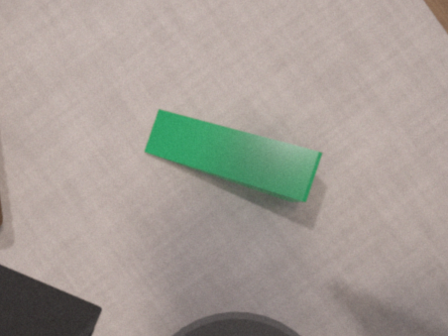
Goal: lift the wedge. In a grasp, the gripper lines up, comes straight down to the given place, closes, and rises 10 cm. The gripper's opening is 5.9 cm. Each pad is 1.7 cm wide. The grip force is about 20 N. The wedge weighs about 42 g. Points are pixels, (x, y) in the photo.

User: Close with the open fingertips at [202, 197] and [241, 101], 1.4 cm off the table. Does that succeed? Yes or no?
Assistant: Yes
